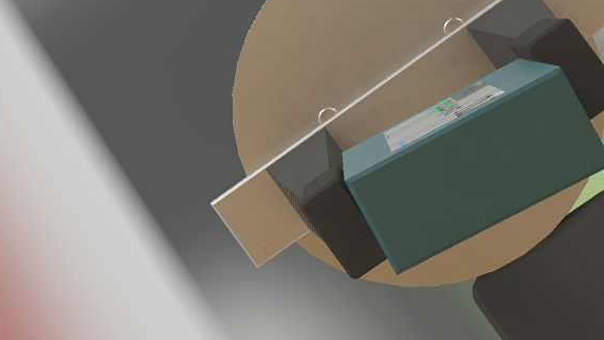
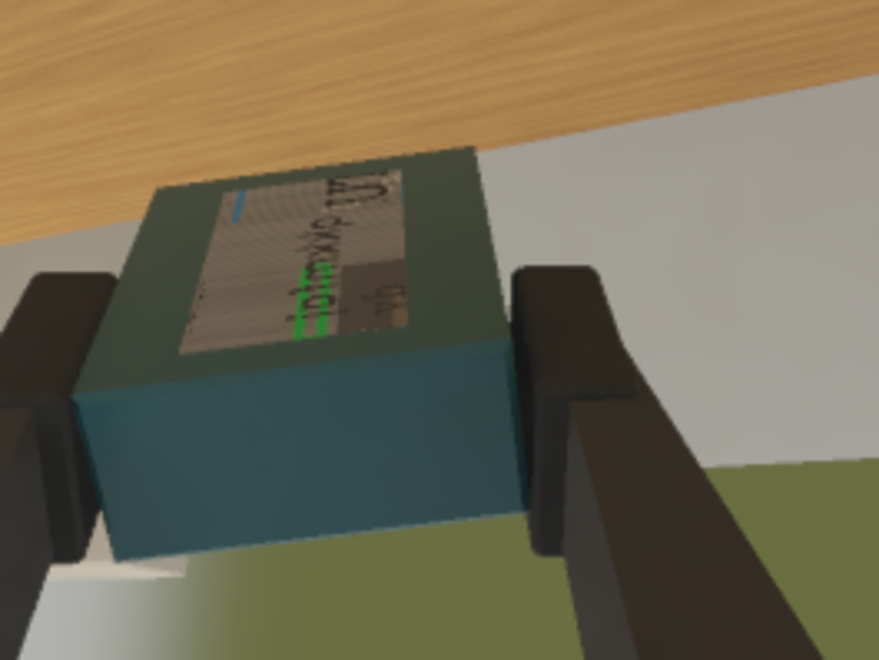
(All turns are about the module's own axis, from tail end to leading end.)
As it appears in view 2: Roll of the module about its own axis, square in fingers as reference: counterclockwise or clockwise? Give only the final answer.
Counterclockwise
